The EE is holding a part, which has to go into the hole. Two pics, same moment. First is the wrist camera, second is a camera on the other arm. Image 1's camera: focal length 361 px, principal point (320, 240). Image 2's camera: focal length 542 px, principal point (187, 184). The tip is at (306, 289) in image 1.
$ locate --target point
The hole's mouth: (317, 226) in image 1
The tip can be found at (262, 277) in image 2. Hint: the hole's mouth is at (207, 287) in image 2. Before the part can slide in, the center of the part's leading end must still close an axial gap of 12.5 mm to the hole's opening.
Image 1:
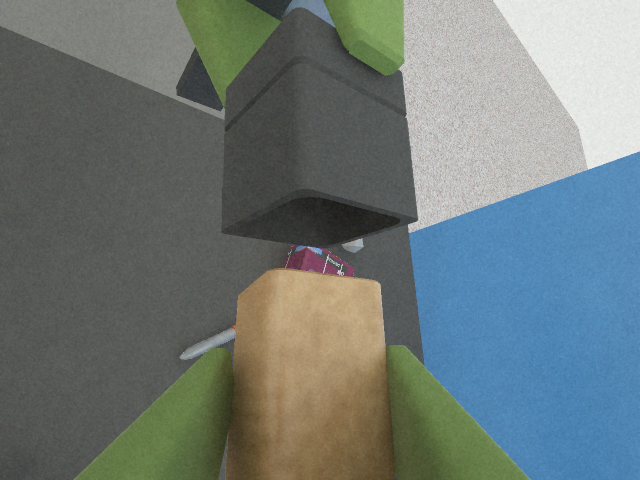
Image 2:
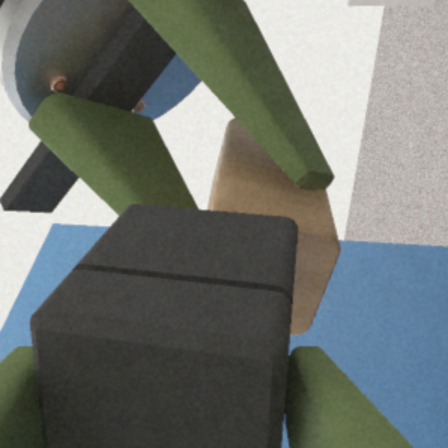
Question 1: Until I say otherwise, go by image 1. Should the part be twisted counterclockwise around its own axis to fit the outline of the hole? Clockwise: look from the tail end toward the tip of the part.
No

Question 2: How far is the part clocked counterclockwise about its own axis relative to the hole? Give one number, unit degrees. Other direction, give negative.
12.5

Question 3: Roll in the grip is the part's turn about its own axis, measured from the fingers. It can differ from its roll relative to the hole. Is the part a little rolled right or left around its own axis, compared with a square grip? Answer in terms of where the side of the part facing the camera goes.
Right

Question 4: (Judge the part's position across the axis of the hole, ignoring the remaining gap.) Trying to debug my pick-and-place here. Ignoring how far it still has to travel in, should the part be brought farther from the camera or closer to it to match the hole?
Closer

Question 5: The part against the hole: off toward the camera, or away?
away

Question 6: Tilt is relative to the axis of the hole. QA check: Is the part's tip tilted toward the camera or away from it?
The tip is tilted 8.1° away from the camera.
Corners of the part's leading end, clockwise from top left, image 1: (237, 296), (272, 266), (383, 281), (329, 304)
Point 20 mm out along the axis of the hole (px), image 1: (320, 319)
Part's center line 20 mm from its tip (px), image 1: (306, 379)
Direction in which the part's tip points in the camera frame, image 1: [-0.02, -0.92, 0.38]
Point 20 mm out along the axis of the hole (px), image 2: (223, 242)
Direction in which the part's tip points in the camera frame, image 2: [-0.12, 0.43, -0.89]
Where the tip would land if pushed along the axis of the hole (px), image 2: (255, 310)
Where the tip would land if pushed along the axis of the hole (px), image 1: (304, 238)

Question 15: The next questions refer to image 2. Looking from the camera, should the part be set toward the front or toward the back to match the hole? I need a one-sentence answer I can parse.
It should be set toward the front.
